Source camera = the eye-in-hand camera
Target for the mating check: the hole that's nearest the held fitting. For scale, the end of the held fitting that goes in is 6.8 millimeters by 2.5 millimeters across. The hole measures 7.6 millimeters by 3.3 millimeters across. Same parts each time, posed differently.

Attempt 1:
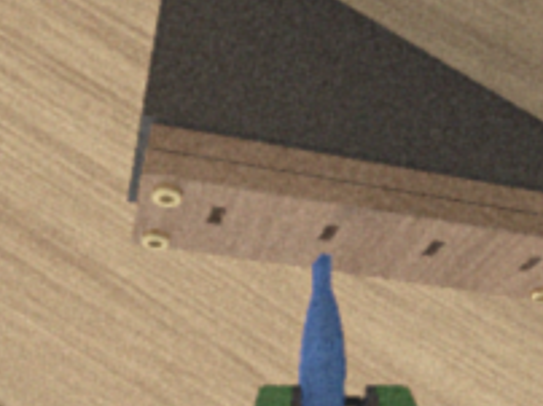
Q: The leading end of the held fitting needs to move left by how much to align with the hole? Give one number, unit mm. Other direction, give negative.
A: -2
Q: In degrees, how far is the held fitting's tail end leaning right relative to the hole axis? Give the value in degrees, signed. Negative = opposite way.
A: -0.7
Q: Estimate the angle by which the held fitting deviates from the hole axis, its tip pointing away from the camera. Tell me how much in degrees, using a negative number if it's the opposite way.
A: -3.7
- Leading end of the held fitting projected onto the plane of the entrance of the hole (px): (321, 227)
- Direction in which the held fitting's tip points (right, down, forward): [0.02, -0.86, 0.51]

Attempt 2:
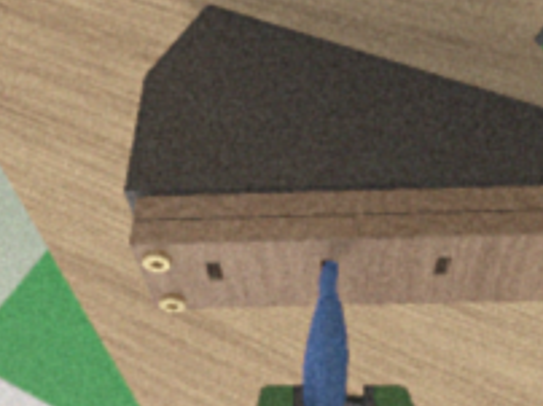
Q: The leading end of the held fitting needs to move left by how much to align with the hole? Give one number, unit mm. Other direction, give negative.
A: 0
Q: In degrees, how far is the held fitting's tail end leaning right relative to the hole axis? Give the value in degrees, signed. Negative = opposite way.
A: -3.3
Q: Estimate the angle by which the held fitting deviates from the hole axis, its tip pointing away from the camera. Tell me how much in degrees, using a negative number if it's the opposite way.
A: 2.6
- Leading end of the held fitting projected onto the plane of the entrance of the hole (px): (328, 263)
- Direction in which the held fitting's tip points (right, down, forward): [0.06, -0.77, 0.64]

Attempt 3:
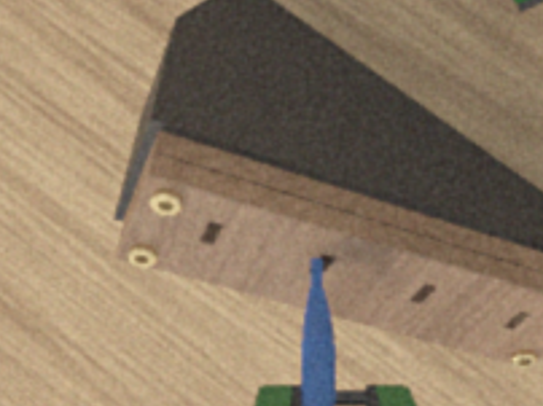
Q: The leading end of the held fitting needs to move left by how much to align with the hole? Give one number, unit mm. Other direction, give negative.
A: -1
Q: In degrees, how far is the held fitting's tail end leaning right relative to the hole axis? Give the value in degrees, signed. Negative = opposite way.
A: 1.8
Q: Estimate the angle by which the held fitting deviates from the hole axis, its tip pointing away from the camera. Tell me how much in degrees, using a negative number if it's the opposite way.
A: -6.4
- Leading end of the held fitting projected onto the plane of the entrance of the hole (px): (315, 263)
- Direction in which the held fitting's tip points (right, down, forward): [0.00, -0.80, 0.60]
